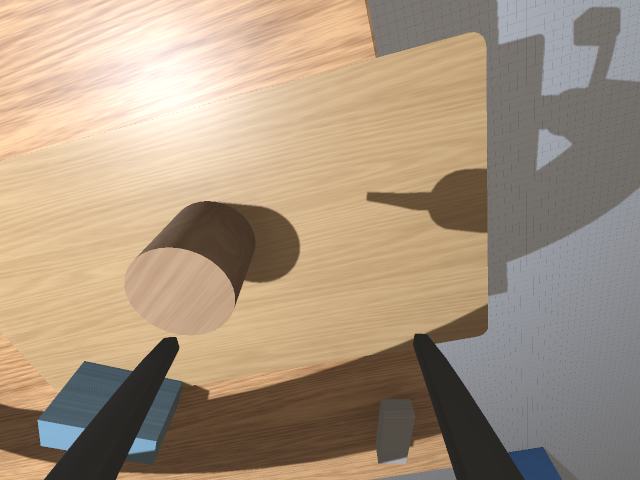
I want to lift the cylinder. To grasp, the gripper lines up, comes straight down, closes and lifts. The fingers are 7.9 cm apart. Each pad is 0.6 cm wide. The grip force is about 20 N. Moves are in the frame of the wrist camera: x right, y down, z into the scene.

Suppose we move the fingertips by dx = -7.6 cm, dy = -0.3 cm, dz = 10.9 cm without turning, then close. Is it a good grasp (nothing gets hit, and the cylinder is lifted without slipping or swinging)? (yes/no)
yes

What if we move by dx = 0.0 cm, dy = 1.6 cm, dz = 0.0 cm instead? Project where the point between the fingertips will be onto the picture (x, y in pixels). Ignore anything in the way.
(295, 387)

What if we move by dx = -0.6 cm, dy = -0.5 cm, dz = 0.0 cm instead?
(276, 326)
